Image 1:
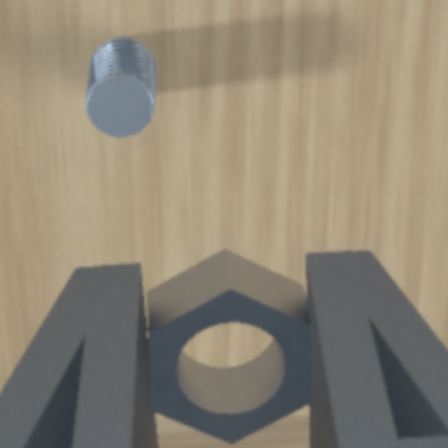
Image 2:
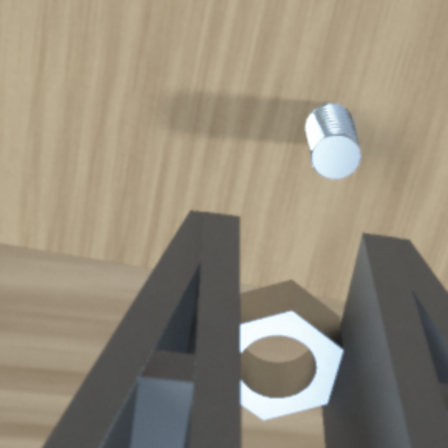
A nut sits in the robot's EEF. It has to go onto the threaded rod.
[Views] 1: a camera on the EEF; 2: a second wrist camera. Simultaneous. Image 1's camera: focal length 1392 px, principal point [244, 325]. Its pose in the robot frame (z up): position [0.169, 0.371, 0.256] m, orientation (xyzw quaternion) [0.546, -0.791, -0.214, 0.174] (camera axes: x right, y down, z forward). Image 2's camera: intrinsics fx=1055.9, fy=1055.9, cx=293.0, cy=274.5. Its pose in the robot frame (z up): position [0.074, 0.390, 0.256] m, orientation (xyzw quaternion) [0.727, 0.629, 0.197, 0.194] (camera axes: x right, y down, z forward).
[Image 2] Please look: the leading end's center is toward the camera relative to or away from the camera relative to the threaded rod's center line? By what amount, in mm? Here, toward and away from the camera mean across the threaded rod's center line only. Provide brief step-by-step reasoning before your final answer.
Image 2: leading end at [277, 331], threaded rod at [336, 157]
Image 1: leading end at [225, 324], threaded rod at [120, 107]
Let g be the gap along the axis, d the offset away from image 2's camera, and s the offset to the right in image 2
s ≈ -7.6 mm
In image 2 it looks 13.6 mm out along the axis: 0.44 g + 0.9 d + 0.06 s = 13.6
In image 1 it looks 12.7 mm out along the axis: 0.39 g - 0.83 d + 0.4 s = 12.7
Solving: g = 36.1 mm, d = -2.0 mm
So: Toward, 2.0 mm
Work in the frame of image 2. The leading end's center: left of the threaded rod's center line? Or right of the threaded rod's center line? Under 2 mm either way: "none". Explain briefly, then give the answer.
Leading end at [277, 331], threaded rod at [336, 157]
Gap along the axis ≈ 36.0 mm
Pushed straight on, it lands at [268, 150]
Its miss has a component of 66.4 px left
Scale that way ≈ 8.74 px/mm
Offset = 66.4 / 8.74 = 7.6 mm
So: Left
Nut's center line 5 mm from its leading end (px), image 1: [231, 368]
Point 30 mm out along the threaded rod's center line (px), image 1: [104, 287]
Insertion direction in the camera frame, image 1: [-0.04, -0.53, 0.85]
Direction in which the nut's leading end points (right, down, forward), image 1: [-0.08, -0.53, 0.85]
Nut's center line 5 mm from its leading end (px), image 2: [277, 366]
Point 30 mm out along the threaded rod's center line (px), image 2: [361, 301]
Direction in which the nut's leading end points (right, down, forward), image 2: [0.00, -0.52, 0.85]
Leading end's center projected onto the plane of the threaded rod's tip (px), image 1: [212, 98]
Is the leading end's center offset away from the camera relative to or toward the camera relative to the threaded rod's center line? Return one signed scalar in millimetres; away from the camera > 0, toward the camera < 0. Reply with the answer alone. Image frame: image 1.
-1.0
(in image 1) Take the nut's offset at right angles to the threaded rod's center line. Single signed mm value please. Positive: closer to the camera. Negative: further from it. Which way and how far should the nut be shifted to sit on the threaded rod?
-1.0
